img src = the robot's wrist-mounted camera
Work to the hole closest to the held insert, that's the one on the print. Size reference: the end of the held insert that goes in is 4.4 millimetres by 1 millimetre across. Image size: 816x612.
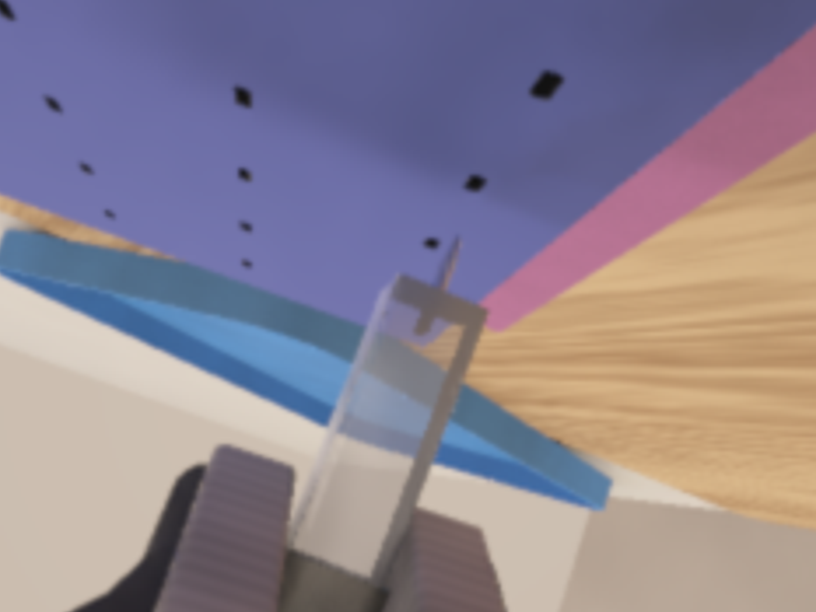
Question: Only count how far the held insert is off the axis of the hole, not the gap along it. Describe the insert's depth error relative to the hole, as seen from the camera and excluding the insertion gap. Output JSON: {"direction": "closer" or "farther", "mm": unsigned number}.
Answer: {"direction": "closer", "mm": 1.6}

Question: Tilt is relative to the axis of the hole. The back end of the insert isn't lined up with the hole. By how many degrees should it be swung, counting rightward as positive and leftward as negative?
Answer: +2°

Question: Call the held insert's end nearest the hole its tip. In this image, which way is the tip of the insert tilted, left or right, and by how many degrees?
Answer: Right, 2 degrees
